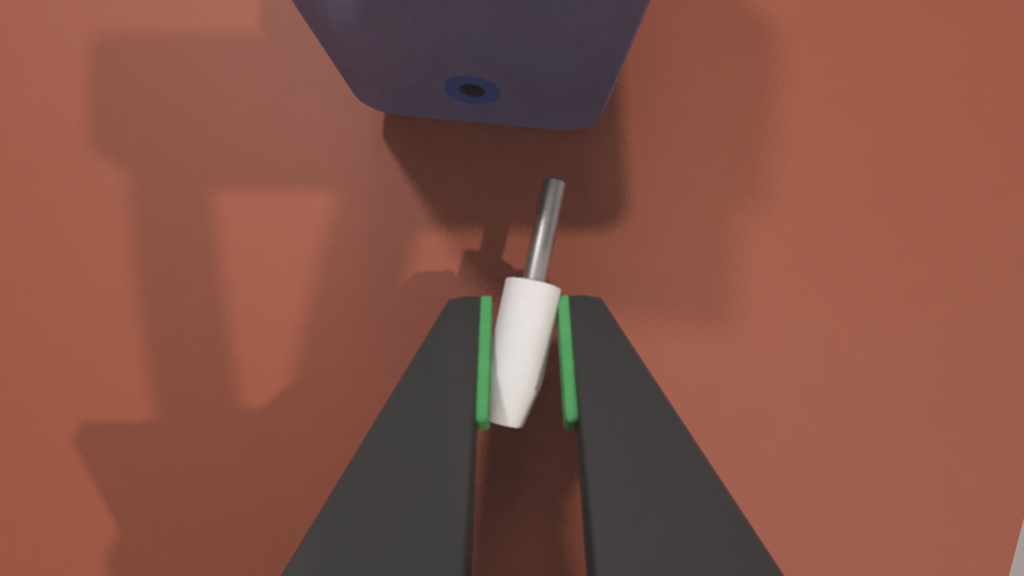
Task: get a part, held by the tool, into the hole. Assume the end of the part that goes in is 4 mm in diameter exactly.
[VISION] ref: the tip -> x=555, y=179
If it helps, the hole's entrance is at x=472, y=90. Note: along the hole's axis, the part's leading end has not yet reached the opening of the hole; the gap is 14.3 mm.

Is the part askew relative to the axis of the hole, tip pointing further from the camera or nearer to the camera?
Further
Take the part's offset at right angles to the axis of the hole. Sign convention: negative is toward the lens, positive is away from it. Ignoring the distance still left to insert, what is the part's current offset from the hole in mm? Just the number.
-1.0
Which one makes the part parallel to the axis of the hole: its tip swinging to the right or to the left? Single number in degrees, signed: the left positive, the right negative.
6
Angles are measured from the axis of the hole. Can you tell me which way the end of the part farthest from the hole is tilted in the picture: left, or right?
Left
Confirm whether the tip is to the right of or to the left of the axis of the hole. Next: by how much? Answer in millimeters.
15.4 mm right
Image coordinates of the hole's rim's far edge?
x=472, y=97
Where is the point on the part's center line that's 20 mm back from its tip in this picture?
x=530, y=296
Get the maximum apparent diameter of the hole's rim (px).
27
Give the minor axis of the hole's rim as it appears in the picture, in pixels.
13
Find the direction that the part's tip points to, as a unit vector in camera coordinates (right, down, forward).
[0.21, -0.97, 0.13]
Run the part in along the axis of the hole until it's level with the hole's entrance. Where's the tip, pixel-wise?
x=562, y=97
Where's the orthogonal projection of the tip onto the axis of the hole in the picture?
x=463, y=172
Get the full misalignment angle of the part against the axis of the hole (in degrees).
7
